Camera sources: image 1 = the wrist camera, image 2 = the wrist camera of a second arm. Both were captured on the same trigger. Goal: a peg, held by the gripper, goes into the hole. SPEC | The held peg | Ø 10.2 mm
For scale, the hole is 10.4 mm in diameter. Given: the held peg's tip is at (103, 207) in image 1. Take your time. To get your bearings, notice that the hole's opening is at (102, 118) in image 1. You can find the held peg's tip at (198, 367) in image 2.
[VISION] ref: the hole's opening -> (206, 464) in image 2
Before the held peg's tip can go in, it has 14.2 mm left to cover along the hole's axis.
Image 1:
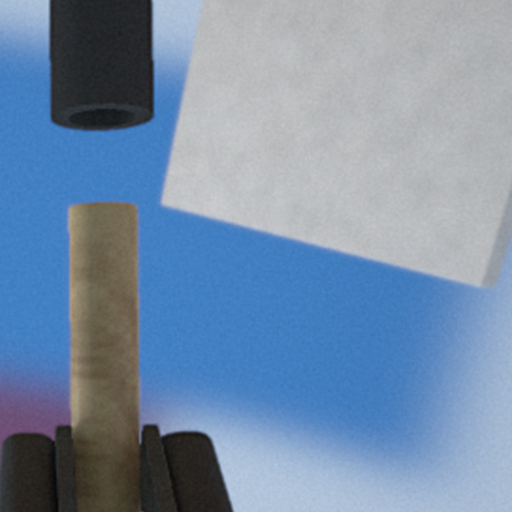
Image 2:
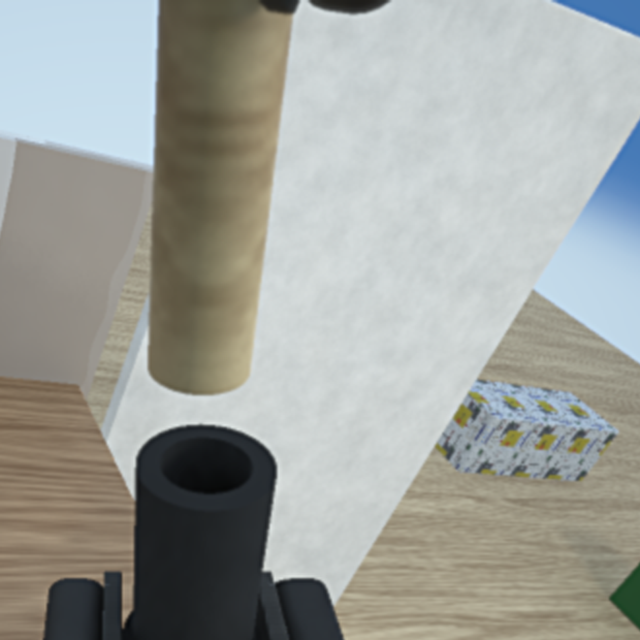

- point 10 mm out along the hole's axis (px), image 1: (103, 183)
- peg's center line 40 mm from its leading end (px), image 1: (106, 475)
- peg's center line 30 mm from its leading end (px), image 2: (223, 29)
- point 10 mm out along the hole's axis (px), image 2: (212, 388)
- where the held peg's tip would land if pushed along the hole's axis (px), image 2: (190, 479)
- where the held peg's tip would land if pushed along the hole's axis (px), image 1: (101, 112)
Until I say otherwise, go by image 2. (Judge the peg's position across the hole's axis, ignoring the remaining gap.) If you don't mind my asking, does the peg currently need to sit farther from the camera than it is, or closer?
farther
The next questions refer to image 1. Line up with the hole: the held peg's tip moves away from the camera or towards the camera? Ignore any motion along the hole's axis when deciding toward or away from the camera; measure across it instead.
away
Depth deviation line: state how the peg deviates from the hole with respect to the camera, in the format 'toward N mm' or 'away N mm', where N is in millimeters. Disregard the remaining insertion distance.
toward 3.2 mm
